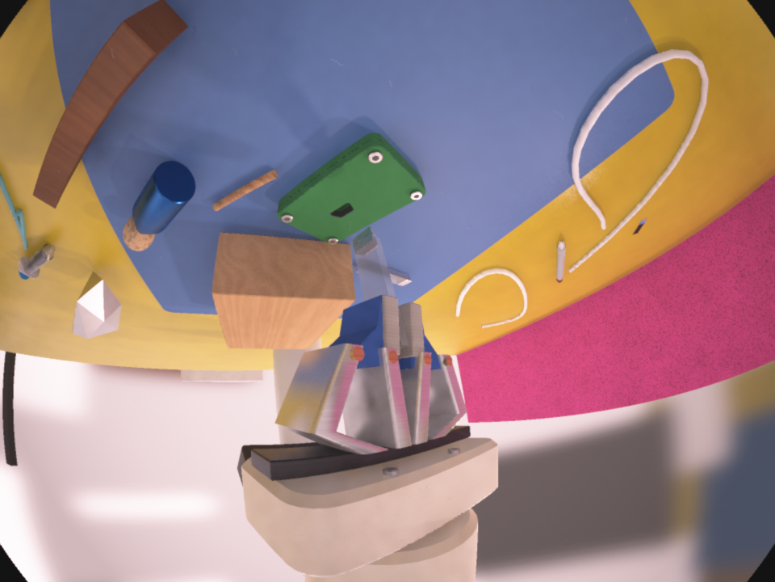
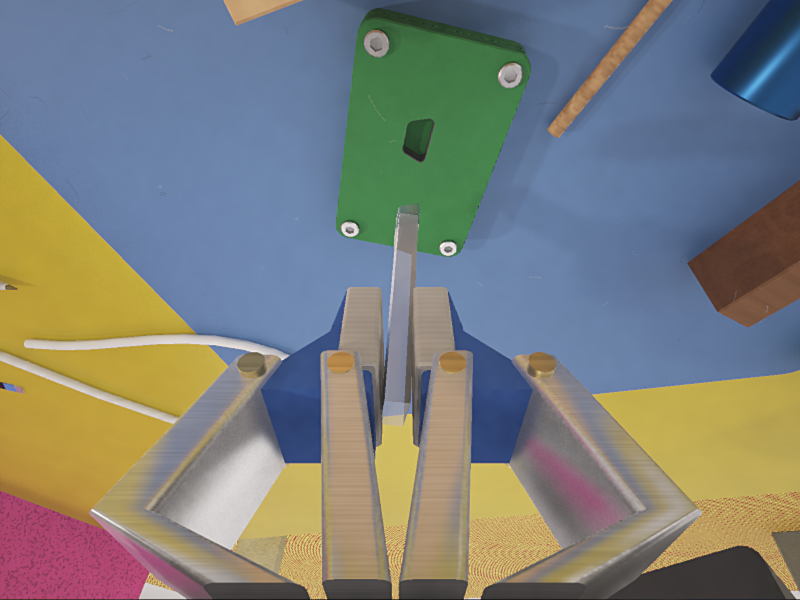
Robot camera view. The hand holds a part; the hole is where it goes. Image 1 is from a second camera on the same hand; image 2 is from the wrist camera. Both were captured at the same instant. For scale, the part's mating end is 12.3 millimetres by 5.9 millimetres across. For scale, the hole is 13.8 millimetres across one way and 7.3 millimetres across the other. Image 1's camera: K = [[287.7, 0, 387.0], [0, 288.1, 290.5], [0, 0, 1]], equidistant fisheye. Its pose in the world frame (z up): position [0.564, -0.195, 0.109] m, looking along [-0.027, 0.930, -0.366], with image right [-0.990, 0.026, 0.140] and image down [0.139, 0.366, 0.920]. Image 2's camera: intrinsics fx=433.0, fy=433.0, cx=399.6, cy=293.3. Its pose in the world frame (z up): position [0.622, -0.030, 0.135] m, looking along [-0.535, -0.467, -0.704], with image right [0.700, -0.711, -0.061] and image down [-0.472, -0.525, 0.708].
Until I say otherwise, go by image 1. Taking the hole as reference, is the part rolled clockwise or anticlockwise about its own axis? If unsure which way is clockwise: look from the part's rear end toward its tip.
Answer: anticlockwise

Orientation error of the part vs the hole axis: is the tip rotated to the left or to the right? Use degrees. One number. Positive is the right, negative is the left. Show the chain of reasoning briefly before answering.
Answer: Tip at [364, 235]
30 mm back along its center line: [377, 288]
If it were straight, that would be at [371, 292]
The difference has a component of 5.9 px to the right
At about 2.31 px/mm, that's 5.9 / 2.31 = 2.6 mm
Its rear end leans asin(2.6 / 30) = 5° that way, so its tip points to the left
Answer: -5

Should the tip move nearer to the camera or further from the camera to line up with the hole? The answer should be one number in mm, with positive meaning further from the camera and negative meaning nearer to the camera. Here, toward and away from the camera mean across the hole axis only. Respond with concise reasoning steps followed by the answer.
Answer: Image 1: tip at [364, 235], hole at [342, 211]
Image 2: tip at [406, 217], hole at [417, 139]
Let g be the gap along the axis, d the offset away from image 1's camera, and s the offset to the right in image 1
s ≈ 9.7 mm
In image 1 it looks 12.4 mm out along the axis: 0.79 g + 0.62 d - 0.02 s = 12.4
In image 2 it looks 21.2 mm out along the axis: 0.43 g - 0.65 d + 0.62 s = 21.2
Solving: g = 22.6 mm, d = -8.4 mm
Answer: 8.4

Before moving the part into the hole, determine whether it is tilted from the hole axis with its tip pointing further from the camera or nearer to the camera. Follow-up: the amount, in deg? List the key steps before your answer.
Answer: Tip at [364, 235]
30 mm back along its center line: [377, 288]
If it were straight, that would be at [371, 292]
The difference has a component of 2.8 px nearer to the camera
At about 0.87 px/mm, that's 2.8 / 0.87 = 3.2 mm
Its rear end leans asin(3.2 / 30) = 6° that way, so its tip points further from the camera
Answer: further, 6°

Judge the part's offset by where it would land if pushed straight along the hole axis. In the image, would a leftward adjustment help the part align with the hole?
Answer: Yes

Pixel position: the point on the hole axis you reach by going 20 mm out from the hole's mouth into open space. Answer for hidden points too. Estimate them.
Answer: [345, 241]

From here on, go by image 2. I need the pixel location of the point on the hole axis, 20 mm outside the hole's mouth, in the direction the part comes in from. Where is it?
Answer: [414, 173]

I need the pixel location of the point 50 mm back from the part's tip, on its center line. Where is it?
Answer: [396, 377]

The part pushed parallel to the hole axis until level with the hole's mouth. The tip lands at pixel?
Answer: [410, 177]

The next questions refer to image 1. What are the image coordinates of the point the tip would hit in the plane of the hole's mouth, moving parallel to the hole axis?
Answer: [360, 199]

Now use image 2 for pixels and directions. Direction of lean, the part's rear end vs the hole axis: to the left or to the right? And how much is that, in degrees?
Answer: right, 1°

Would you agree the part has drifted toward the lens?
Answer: No

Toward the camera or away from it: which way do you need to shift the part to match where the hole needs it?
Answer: Toward
